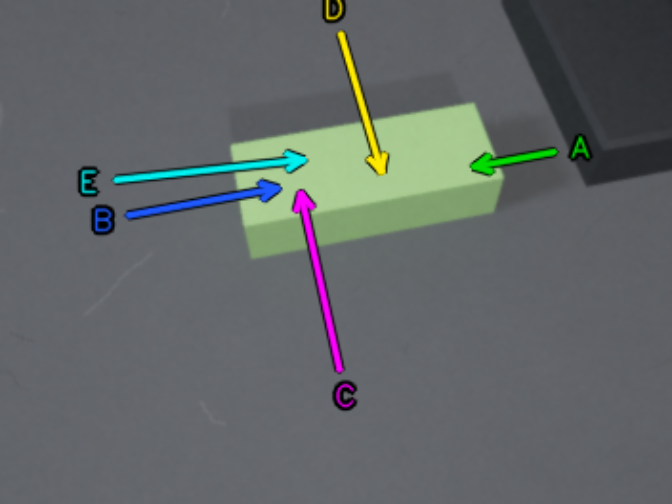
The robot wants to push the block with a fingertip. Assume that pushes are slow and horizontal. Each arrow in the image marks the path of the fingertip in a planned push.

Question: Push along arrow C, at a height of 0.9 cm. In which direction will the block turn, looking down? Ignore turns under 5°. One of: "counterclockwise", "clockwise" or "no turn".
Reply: clockwise
